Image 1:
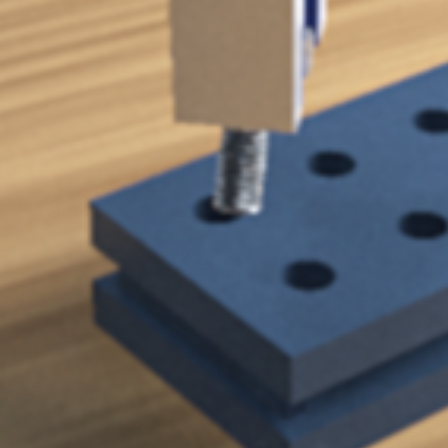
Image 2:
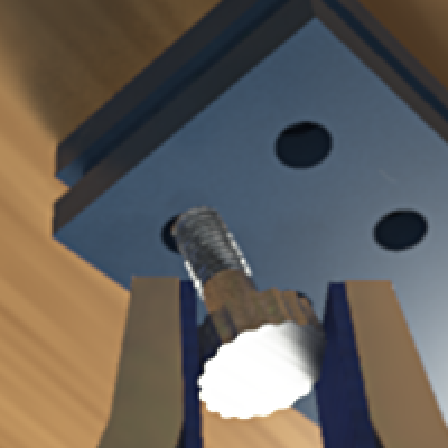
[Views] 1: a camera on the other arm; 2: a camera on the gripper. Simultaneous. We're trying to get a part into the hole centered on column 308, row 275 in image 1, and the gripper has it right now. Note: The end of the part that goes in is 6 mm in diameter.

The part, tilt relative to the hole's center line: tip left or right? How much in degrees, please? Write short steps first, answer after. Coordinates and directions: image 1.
Tip at (236, 206)
10 mm back along its center line: (245, 128)
If it were straight, that would be at (236, 136)
The difference has a component of 7.8 px right
At about 8.2 px/mm, that's 7.8 / 8.2 = 1.0 mm
Its rear end leans asin(1.0 / 10) = 6° that way, so its tip points left
Answer: 6° left

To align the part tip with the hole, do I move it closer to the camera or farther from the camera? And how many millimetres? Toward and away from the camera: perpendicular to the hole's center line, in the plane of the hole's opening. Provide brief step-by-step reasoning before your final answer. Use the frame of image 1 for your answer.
Image 1: tip at (236, 206), hole at (308, 275)
Image 2: tip at (197, 224), hole at (188, 234)
Let g be the gap along the axis, d the offset away from image 1's camera, and s the offset to the right in image 1
s ≈ -9.0 mm
In image 1 it looks 8.3 mm out along the axis: 0.83 g + 0.56 d + 0.01 s = 8.3
In image 2 it looks 1.1 mm across the axis (right is positive): 1.0 d + 0.03 s = 1.1
Solving: g = 9.2 mm, d = 1.4 mm
Answer: 1.4 mm closer

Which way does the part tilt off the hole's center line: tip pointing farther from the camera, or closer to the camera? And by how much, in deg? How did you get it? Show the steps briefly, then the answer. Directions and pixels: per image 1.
If it were straight, the part would be seen about 57° from end-on
It's seen about 72° from end-on
Its rear end leans 72 - 57 = 15° farther from the camera, so its tip points closer to the camera
Answer: 15° closer

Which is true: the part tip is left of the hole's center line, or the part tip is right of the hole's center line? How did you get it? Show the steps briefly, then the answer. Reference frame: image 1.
Tip at (236, 206), hole at (308, 275)
Gap along the axis ≈ 9.2 mm
Pushed straight in, it lands at (236, 268)
Its miss has a component of 72.2 px left
Scale that way ≈ 7.99 px/mm
Offset = 72.2 / 7.99 = 9.0 mm
Answer: Left
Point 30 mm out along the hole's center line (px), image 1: (313, 65)
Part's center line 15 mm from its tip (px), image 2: (240, 317)
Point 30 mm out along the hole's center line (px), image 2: (203, 413)
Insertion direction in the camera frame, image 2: [-0.02, -0.66, 0.75]
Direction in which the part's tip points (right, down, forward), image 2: [-0.28, -0.68, 0.68]
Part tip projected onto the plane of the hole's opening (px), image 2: (192, 176)
